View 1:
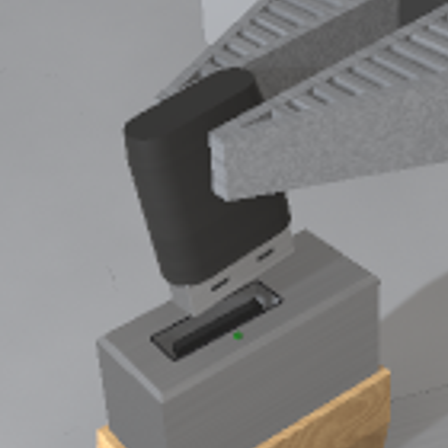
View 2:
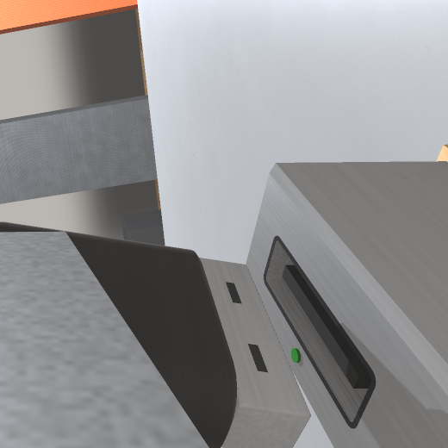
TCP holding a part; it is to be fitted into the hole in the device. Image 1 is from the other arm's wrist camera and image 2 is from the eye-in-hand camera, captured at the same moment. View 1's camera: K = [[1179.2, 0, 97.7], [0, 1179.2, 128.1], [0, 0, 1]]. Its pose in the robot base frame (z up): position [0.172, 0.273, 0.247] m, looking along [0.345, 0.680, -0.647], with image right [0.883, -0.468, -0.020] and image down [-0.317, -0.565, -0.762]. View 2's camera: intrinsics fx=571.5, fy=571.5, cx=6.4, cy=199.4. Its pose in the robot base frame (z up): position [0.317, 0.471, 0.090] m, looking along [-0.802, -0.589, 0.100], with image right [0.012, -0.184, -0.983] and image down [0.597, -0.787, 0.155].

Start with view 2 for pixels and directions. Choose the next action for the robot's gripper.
Swing the part's tail end 9 degrees toward the bottom of the picture, pivoting on its tip. Move the part 4 mm toward the top of the picture and 4 mm to the far side. Then push it straight in.
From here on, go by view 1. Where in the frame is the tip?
x=235, y=277
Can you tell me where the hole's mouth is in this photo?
x=217, y=319
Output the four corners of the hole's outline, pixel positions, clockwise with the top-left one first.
x=152, y=338, x=256, y=282, x=281, y=300, x=175, y=359
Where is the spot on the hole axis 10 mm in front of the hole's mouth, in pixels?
x=214, y=281
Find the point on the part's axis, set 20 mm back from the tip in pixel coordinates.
x=214, y=197
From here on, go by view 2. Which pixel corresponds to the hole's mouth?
x=309, y=320
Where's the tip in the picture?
x=264, y=348
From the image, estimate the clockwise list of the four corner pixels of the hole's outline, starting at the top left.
x=276, y=238, x=373, y=378, x=352, y=424, x=265, y=279
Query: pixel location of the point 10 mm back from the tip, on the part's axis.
x=186, y=336
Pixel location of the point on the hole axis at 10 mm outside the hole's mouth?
x=235, y=320
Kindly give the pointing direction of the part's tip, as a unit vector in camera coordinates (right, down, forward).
[0.99, 0.15, -0.03]
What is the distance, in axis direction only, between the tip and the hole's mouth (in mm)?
8
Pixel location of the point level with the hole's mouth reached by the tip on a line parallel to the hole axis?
x=328, y=348
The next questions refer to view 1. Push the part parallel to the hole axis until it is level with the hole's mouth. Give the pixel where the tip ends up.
x=237, y=307
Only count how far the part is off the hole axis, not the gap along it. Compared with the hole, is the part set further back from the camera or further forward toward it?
Further back
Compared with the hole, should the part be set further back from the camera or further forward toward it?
Further forward
